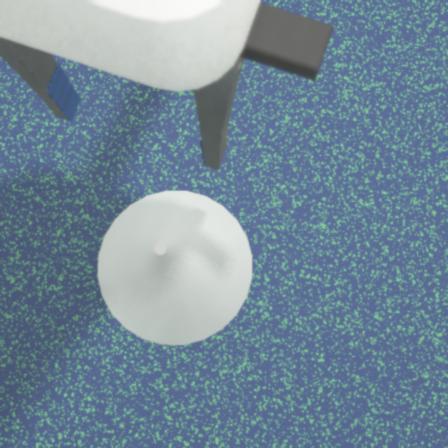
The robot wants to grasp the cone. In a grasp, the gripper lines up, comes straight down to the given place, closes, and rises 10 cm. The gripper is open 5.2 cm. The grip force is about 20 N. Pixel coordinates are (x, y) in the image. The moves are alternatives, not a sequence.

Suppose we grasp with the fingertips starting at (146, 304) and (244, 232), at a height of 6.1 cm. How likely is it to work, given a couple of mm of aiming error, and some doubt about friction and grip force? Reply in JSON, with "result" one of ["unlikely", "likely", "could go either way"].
{"result": "unlikely"}

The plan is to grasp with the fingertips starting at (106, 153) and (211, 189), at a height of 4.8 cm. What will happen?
The fingers miss it, and close on air.
